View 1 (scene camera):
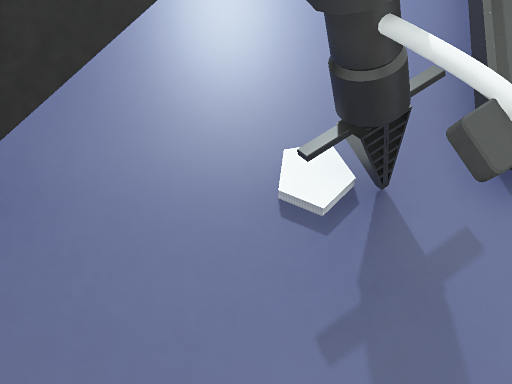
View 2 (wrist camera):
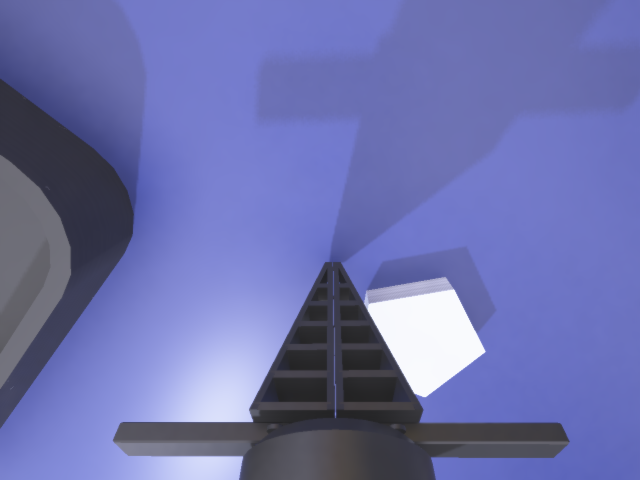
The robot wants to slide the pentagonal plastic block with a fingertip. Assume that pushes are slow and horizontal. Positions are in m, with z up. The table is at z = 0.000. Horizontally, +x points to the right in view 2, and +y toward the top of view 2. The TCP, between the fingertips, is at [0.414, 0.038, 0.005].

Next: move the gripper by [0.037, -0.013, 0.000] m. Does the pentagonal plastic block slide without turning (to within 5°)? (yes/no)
no

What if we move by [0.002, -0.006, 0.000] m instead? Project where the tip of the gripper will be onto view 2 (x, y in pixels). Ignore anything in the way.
[336, 278]
